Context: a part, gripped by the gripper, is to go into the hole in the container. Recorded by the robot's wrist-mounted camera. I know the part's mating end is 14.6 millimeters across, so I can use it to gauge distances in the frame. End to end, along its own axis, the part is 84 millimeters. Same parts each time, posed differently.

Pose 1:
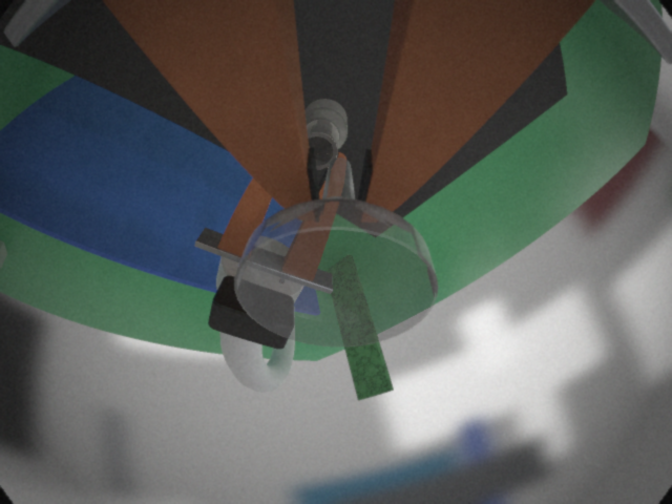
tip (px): (339, 167)

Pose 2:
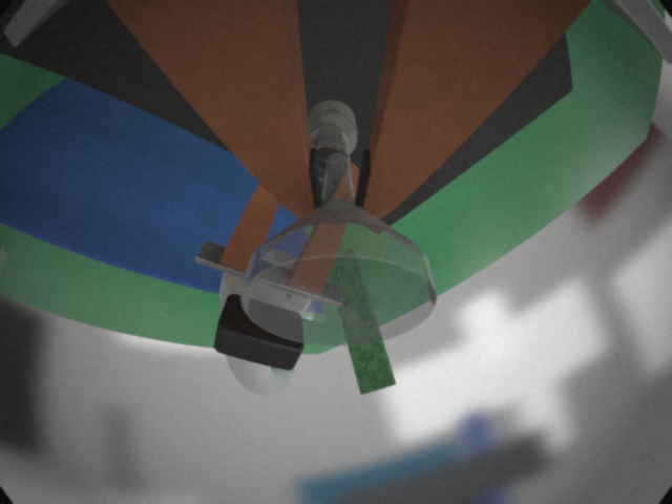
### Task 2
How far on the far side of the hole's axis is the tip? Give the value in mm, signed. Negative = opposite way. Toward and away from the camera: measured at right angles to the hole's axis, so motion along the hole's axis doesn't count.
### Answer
-3.5
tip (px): (337, 162)

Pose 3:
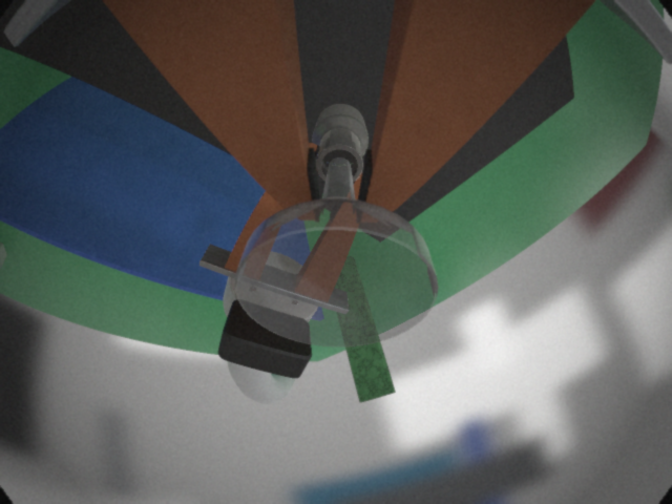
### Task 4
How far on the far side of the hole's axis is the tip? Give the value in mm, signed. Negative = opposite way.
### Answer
0.0
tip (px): (339, 167)

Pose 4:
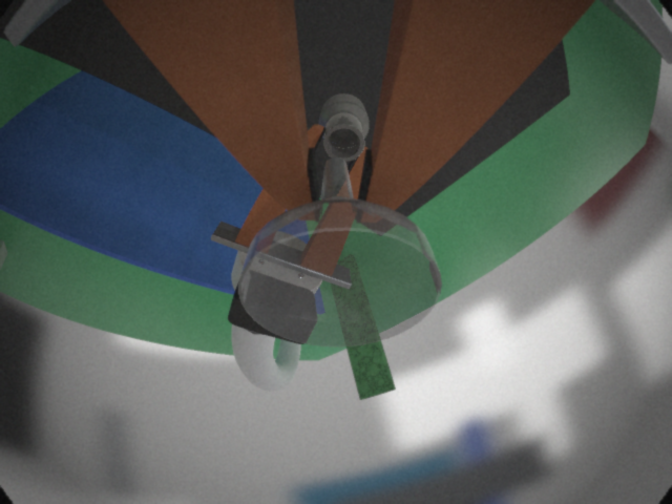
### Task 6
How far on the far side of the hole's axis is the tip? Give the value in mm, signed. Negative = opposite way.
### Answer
+4.1
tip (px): (335, 167)

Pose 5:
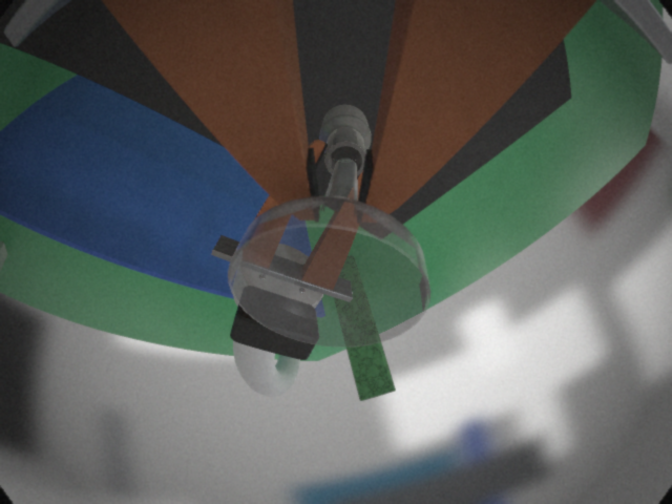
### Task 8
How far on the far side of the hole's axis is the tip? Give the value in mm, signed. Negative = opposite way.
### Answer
-3.6
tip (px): (345, 167)

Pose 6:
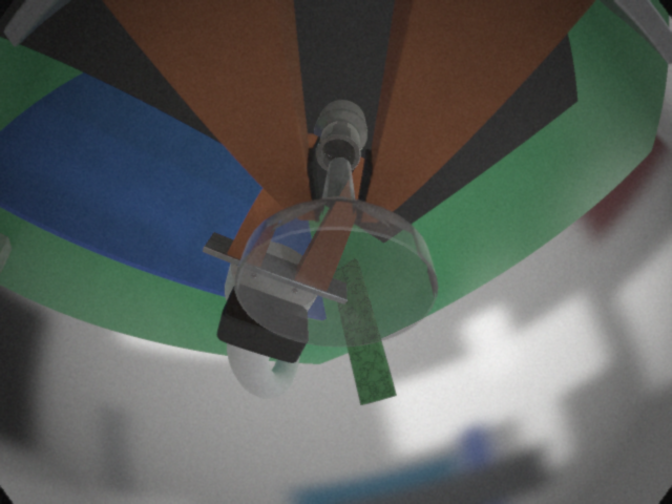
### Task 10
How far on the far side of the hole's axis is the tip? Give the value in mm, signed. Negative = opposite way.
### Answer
+2.1
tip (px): (339, 167)
